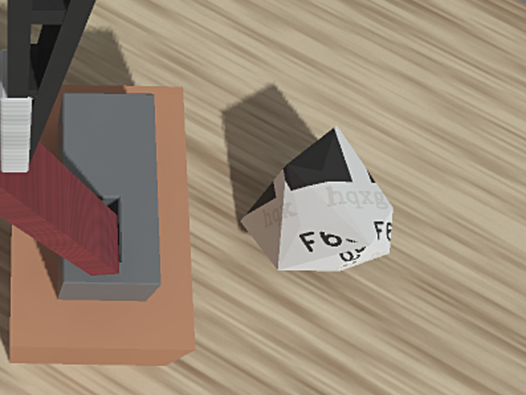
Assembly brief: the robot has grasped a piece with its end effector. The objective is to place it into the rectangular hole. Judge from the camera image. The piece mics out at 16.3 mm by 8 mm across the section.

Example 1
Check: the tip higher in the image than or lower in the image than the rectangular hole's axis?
lower
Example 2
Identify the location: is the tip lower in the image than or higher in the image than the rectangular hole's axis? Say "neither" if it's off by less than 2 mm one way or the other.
lower
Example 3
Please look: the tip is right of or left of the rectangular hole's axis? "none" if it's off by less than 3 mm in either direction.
none
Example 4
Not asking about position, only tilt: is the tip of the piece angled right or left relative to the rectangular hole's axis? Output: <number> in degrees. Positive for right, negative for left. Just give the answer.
21
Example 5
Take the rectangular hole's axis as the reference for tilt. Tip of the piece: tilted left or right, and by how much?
Right by 21°
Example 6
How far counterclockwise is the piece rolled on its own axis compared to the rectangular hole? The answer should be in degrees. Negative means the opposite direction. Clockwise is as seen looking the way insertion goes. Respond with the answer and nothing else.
1
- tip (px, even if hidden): (104, 246)
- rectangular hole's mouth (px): (102, 228)
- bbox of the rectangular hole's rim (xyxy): [84, 197, 119, 260]
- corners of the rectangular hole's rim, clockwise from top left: (84, 197), (118, 197), (119, 260), (85, 259)
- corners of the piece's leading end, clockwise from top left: (92, 220), (115, 218), (117, 272), (93, 274)
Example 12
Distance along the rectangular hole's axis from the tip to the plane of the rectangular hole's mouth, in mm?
Can't tell exactly when looking along the axis: roughly 0 to 21 mm. A look from the side would help.
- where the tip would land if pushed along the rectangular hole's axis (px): (103, 249)
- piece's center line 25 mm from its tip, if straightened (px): (115, 224)
